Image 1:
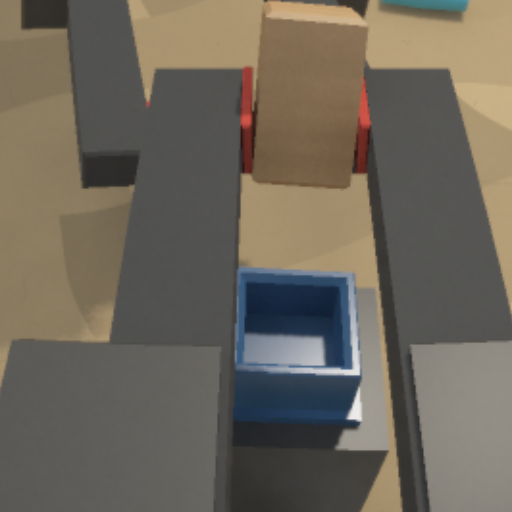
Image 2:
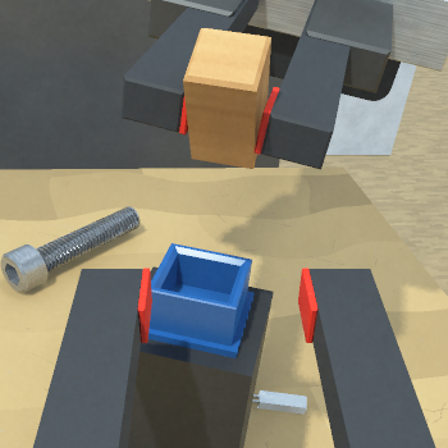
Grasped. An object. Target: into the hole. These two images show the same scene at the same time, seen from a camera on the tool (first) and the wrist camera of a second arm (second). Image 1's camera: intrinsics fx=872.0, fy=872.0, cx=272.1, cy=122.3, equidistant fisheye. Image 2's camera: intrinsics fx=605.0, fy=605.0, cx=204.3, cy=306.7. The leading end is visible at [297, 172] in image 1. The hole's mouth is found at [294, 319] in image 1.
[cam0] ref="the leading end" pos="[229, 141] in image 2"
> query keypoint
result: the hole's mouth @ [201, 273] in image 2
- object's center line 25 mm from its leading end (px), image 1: [313, 15]
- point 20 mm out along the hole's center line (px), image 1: [306, 255]
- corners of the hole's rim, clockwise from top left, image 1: [246, 277], [340, 282], [345, 363], [244, 358]
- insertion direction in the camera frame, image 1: [-0.08, 0.73, 0.68]
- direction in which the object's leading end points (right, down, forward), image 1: [-0.09, 0.96, 0.25]
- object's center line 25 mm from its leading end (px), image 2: [227, 59]
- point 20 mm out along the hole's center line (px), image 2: [207, 210]
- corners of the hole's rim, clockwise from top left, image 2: [178, 249], [240, 262], [227, 299], [159, 285]
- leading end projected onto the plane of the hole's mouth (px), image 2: [214, 277]
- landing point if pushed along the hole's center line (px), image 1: [275, 316]
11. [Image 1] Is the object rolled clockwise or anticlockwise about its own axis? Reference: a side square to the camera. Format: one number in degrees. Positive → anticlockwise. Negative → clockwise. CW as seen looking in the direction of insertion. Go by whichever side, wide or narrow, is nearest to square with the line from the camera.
6
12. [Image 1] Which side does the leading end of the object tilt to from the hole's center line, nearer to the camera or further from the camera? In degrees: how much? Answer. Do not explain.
nearer, 28°
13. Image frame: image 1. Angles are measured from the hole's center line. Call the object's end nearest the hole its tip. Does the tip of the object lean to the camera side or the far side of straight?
It leans to the camera side, by 28°.
